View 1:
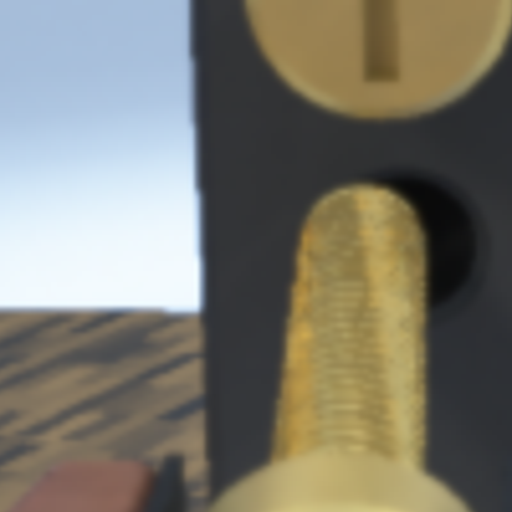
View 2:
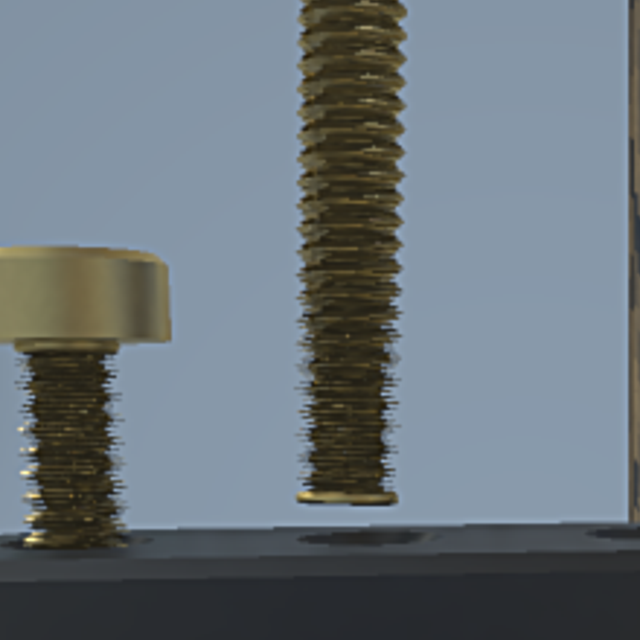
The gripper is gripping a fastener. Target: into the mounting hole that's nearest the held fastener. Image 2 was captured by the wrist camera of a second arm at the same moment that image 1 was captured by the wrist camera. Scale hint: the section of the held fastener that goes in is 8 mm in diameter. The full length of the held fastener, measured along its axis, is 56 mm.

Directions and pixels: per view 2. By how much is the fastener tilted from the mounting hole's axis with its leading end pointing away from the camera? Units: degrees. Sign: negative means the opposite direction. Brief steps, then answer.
If it were straight, the fastener would be seen about 86° from end-on
It's seen about 88° from end-on
Its back end leans 88 - 86 = 2° away from the camera, so its leading end points toward the camera
=> -2

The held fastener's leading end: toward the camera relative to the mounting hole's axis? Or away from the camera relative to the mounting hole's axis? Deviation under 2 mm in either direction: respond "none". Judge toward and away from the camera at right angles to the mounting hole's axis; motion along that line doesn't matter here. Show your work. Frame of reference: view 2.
View 2: leading end at (347, 504), mounting hole at (370, 537)
View 1: leading end at (362, 240), mounting hole at (404, 249)
Let g be the gap along the axis, d the offset away from view 2's camera, and s the offset to the right in view 2
s ≈ -1.7 mm
In view 2 it looks 2.5 mm out along the axis: 1.0 g + 0.09 d = 2.5
In view 1 it looks -2.8 mm across the axis (right is positive): 0.98 d + 0.22 s = -2.8
Solving: g = 2.7 mm, d = -2.5 mm
=> Toward
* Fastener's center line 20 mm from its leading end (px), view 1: (354, 358)
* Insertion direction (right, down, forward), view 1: [-0.01, -0.29, 0.96]
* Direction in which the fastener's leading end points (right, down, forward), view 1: [-0.05, -0.33, 0.94]
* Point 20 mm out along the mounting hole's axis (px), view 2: (363, 270)
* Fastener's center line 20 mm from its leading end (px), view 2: (350, 230)
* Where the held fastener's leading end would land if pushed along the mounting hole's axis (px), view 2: (348, 541)
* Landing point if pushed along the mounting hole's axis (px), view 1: (365, 227)

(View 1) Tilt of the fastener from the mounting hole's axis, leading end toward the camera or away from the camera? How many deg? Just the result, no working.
1° toward
